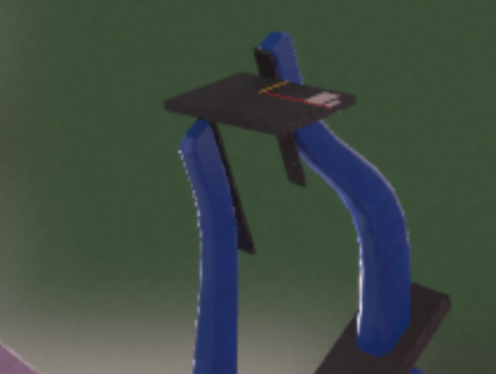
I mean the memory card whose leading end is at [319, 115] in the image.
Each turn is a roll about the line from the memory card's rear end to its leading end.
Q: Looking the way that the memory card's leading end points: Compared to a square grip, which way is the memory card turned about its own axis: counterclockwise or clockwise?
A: Counterclockwise
